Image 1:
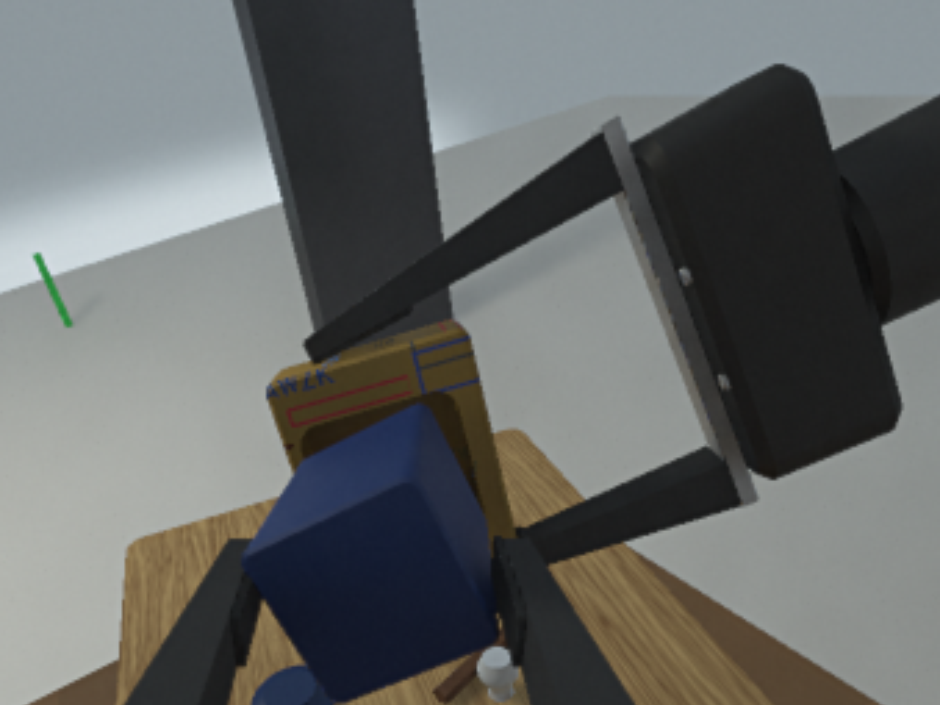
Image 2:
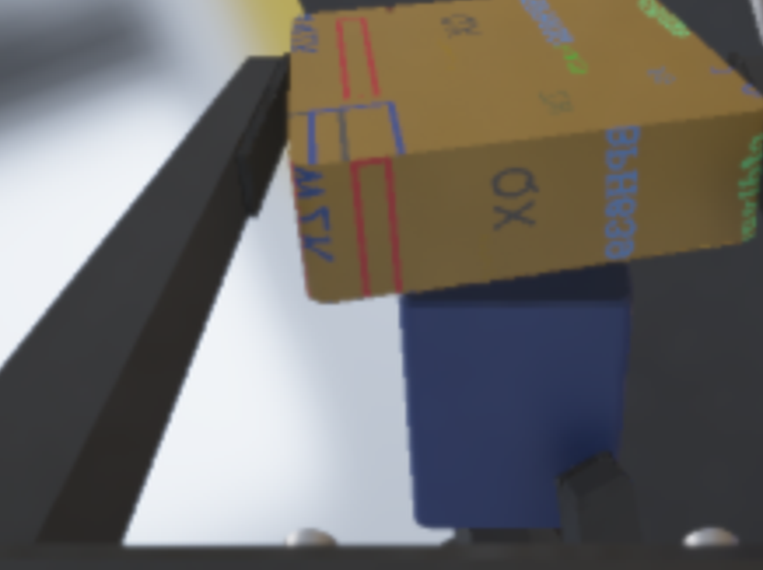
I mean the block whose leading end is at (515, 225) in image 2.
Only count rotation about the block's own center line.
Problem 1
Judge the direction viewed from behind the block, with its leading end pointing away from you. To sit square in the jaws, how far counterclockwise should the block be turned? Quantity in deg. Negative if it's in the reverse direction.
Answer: -28
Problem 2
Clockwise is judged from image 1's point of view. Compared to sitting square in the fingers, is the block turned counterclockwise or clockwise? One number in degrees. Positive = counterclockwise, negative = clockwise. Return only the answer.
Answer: 28
